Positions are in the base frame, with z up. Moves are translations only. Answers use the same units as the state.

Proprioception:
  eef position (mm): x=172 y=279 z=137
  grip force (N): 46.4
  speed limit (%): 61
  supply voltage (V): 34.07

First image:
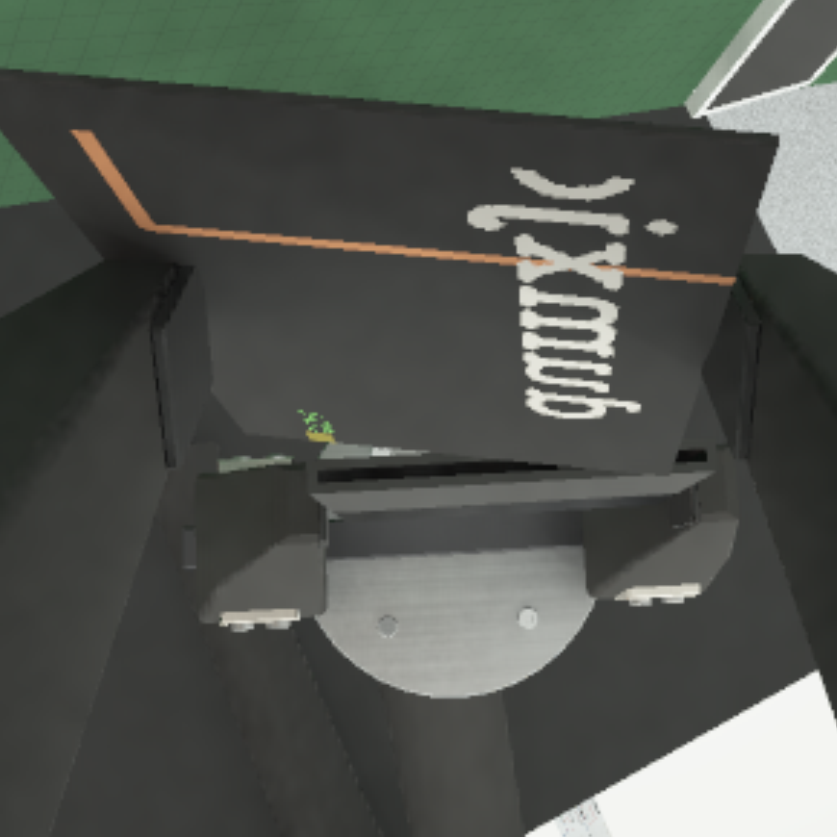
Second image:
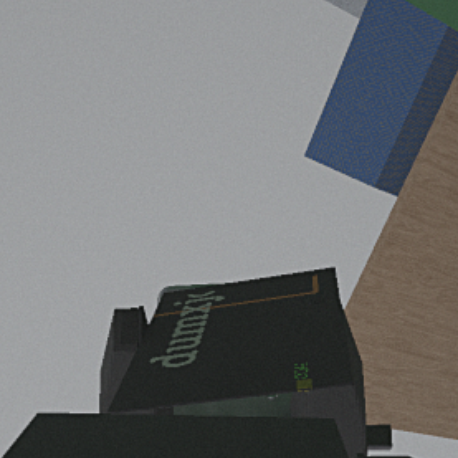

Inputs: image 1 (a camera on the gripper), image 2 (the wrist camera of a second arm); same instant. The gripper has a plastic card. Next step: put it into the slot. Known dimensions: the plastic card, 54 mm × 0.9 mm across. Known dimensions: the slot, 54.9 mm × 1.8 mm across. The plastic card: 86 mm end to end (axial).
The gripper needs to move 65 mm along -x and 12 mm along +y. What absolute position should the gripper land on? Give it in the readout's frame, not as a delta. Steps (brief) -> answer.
Now at x=172 y=279 z=137
Move by x=-65 y=12 z=0
x: 172 - 65 = 107
y: 279 + 12 = 291
z: 137 + 0 = 137
So: x=107 y=291 z=137
